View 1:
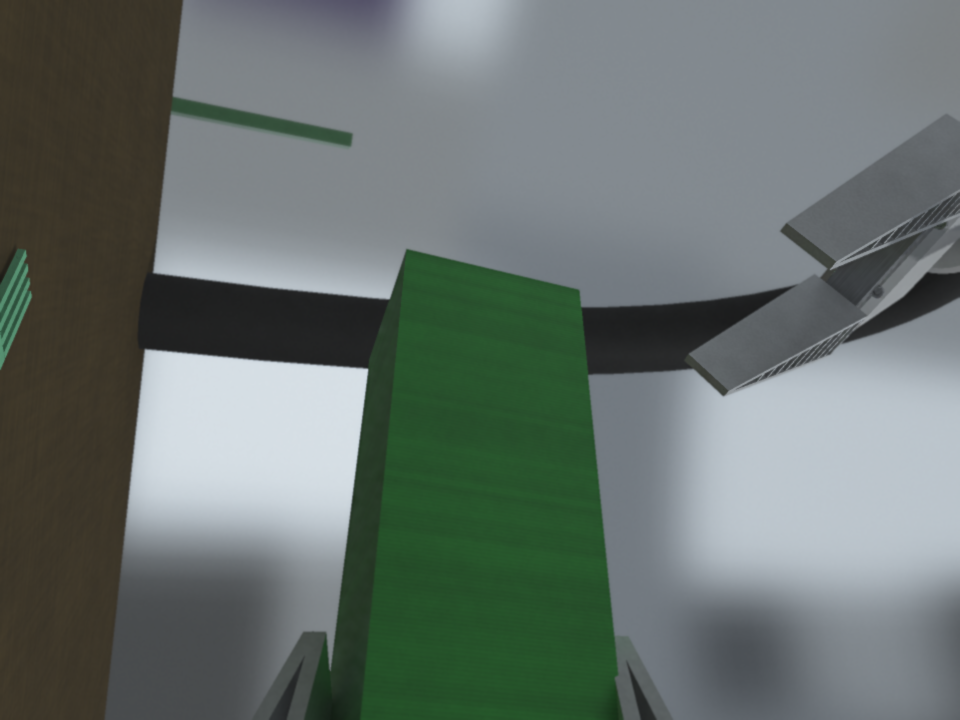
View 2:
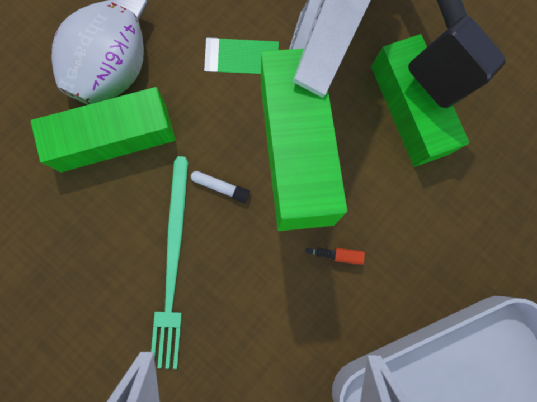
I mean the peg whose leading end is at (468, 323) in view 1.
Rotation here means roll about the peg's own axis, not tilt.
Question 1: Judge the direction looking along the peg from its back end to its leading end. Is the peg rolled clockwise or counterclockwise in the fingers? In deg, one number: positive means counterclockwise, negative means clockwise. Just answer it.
-17
